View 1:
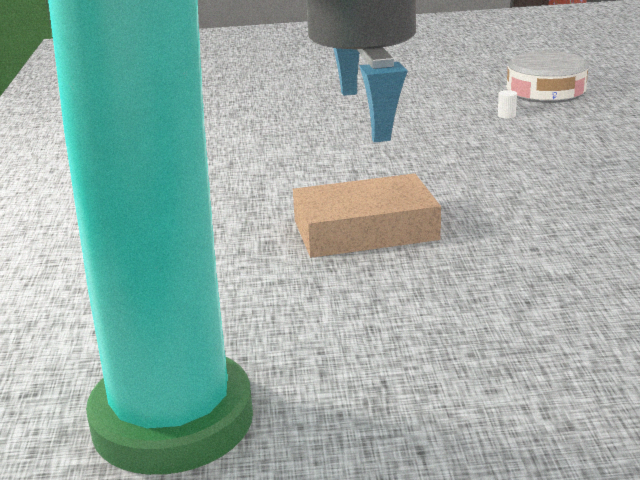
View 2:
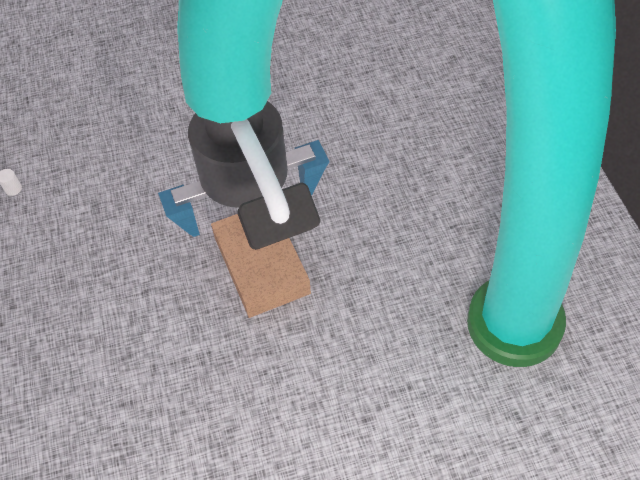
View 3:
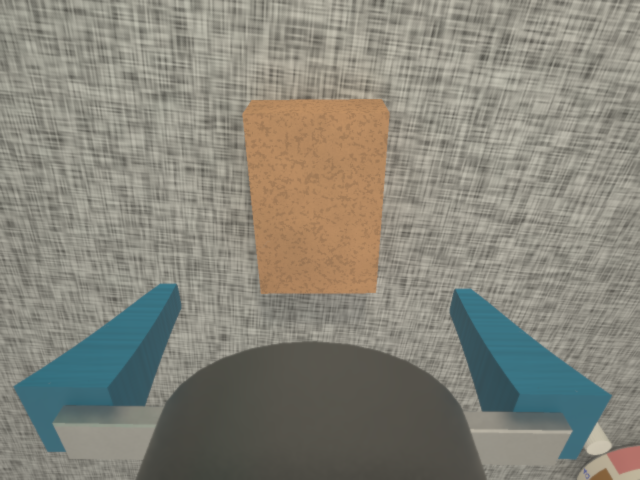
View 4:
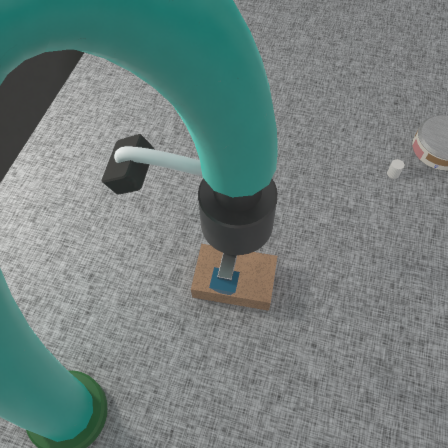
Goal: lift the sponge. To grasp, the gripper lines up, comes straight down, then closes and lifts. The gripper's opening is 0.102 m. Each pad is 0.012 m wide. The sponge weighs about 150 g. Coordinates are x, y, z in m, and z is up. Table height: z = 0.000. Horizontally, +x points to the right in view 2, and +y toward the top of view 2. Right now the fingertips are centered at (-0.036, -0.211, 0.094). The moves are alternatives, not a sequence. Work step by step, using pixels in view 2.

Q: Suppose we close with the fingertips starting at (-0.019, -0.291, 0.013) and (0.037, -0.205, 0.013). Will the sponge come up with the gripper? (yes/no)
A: Open fingertips: (274, 329) and (332, 251)
Their height above the table: 0.013 m
Way in: clear.
The fingers overlap it by 0.015 m from their tips.
They meet a corner or a slope.
That's too steep for friction to hold.
Answer: no

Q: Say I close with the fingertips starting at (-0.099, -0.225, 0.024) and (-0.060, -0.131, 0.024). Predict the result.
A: Open fingertips: (194, 266) and (239, 187)
Their height above the table: 0.024 m
Way in: clear.
The fingers overlap it by 0.005 m from their tips.
They meet a corner or a slope.
That's too steep for friction to hold.
Answer: It slips out as the fingers close.

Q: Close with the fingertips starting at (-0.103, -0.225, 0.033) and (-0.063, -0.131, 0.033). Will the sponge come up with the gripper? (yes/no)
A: Open fingertips: (189, 261) and (234, 182)
Their height above the table: 0.033 m
Way in: clear.
Between the pads: nothing. They close 0.005 m short of it.
Answer: no

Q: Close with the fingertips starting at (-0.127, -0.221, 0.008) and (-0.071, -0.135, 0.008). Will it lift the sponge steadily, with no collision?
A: Open fingertips: (169, 270) and (230, 200)
Their height above the table: 0.008 m
Way in: clear.
Between the pads: nothing. They close 0.006 m to the side of it.
Answer: No

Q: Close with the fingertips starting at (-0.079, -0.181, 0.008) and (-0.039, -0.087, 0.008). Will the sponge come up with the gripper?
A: Open fingertips: (220, 236) and (261, 163)
Their height above the table: 0.008 m
Way in: a finger hits the sponge at (221, 227).
Answer: No.

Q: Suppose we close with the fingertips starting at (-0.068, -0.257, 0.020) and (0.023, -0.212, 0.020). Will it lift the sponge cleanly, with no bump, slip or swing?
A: Open fingertips: (224, 295) and (319, 254)
Their height above the table: 0.020 m
Way in: clear.
The fingers overlap it by 0.008 m from their tips.
Width at the pads: 0.065 m
Once gripped, the pads press on it head-on.
Weight: about 150 g
Center of mass: (260, 258), 0.027 m horizontally from the middle of where it's gripped
The pads can hold that.
Answer: Yes.
